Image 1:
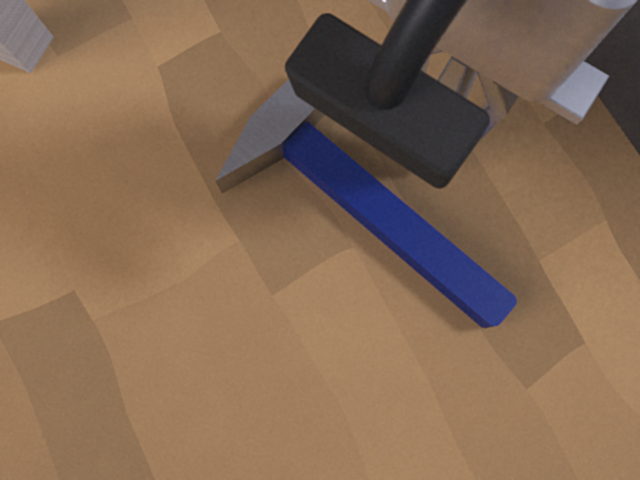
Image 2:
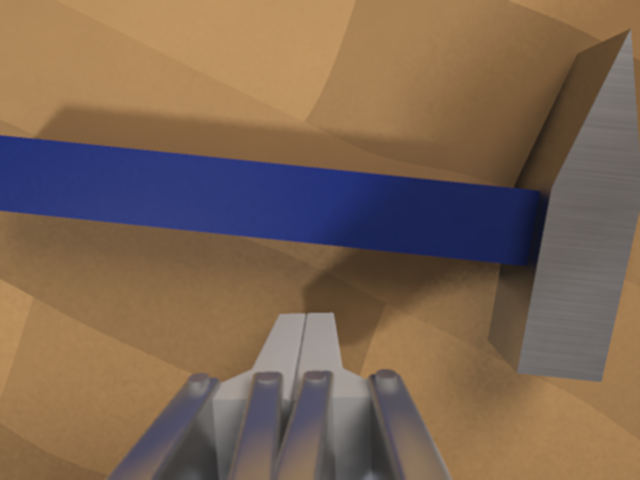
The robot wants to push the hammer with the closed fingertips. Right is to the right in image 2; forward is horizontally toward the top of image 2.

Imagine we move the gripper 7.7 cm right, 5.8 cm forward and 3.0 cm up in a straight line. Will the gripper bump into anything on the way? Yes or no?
No
